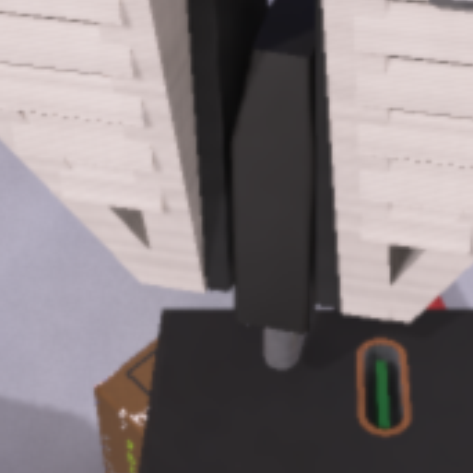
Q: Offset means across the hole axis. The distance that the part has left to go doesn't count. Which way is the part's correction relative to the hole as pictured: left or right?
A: Right
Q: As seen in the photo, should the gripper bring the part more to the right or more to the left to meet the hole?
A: It should bring it more to the right.
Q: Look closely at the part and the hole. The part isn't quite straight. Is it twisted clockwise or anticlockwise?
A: clockwise
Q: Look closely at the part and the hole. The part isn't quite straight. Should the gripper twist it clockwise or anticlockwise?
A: anticlockwise
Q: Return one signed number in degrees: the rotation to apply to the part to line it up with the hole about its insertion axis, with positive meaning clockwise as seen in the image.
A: -12
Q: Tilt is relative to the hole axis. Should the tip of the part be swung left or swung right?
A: It should be swung right.
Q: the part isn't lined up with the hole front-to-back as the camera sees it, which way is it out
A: back, away from the camera
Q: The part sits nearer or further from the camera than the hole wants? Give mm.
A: Further, 3 mm.
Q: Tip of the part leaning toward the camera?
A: No
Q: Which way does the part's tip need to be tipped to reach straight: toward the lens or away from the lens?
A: Toward the lens, by 5°.
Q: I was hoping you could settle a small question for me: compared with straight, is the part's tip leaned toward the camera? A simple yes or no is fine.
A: No
